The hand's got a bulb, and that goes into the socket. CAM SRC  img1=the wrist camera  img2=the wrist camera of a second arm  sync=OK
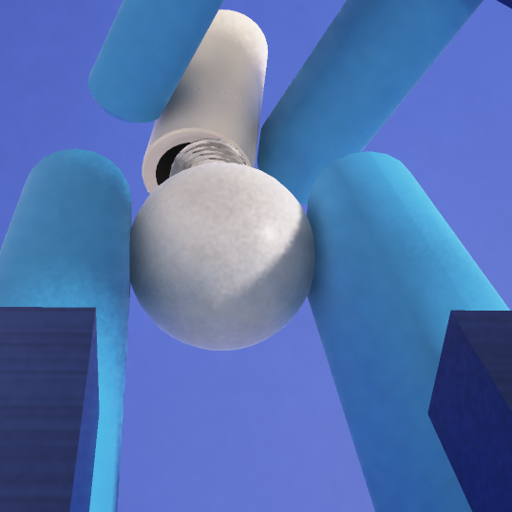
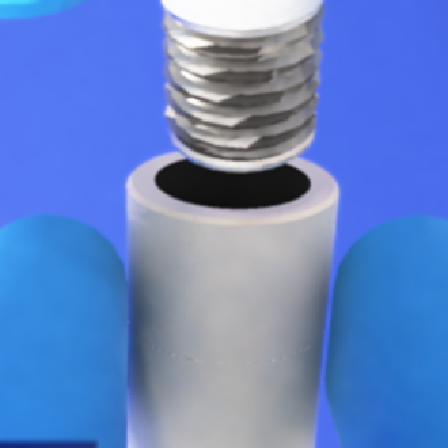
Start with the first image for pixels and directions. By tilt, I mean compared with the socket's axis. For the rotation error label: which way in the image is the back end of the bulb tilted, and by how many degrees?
Right, 7°
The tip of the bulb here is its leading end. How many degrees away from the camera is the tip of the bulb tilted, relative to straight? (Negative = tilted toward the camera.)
13°
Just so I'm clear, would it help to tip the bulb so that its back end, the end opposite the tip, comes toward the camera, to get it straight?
No
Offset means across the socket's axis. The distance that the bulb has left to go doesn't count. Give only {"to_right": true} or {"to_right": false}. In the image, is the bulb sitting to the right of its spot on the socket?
{"to_right": true}
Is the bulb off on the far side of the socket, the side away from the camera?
No
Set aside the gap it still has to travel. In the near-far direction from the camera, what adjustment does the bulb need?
Move it farther from the camera.
